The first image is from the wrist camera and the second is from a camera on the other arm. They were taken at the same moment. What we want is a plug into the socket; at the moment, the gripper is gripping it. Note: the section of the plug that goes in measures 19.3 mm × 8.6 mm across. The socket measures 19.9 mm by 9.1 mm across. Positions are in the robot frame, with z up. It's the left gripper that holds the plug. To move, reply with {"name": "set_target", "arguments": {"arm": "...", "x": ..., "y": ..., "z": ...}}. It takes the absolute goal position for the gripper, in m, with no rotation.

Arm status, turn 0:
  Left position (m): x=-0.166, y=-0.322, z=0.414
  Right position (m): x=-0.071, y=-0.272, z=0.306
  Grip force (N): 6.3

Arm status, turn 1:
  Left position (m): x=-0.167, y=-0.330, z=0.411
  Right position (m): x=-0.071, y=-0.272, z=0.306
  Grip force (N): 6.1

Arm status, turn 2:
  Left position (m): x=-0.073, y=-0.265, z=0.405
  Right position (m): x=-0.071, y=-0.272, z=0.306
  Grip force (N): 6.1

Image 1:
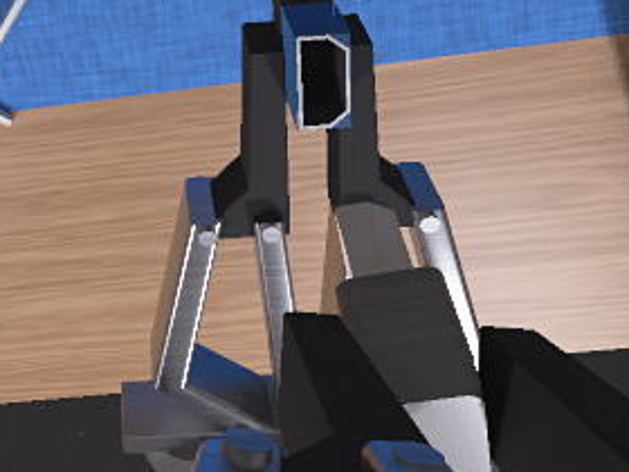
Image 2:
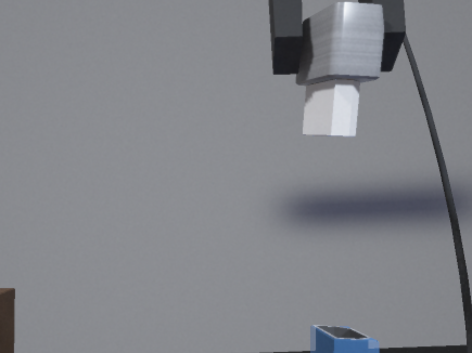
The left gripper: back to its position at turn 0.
{"name": "set_target", "arguments": {"arm": "left", "x": -0.166, "y": -0.322, "z": 0.414}}

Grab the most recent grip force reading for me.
6.1 N

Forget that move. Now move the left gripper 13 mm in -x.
{"name": "set_target", "arguments": {"arm": "left", "x": -0.086, "y": -0.265, "z": 0.405}}
